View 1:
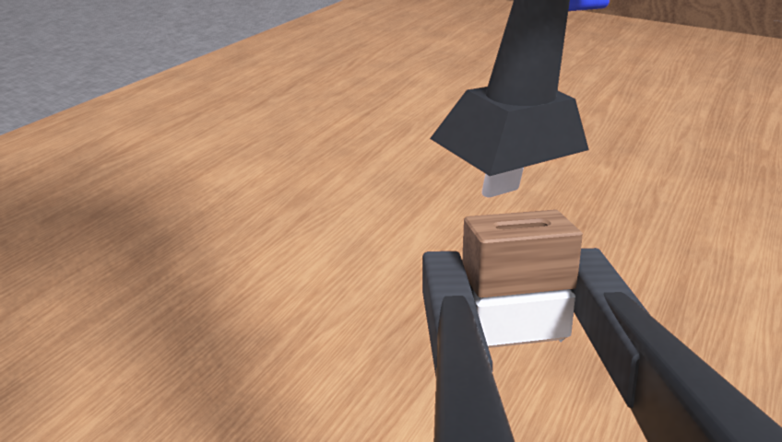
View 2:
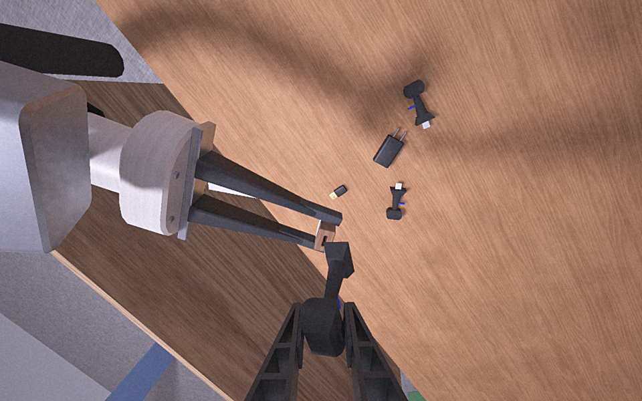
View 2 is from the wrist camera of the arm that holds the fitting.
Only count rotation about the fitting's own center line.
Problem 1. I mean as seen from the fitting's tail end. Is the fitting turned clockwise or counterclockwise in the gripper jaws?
counterclockwise

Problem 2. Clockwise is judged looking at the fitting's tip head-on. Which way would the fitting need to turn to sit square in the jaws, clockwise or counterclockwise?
counterclockwise

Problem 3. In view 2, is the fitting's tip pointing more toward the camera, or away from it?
away

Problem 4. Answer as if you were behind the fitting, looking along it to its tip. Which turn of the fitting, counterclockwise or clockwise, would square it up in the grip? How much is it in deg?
clockwise, 12 deg

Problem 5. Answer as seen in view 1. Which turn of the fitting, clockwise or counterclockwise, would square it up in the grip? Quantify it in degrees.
clockwise, 12 deg
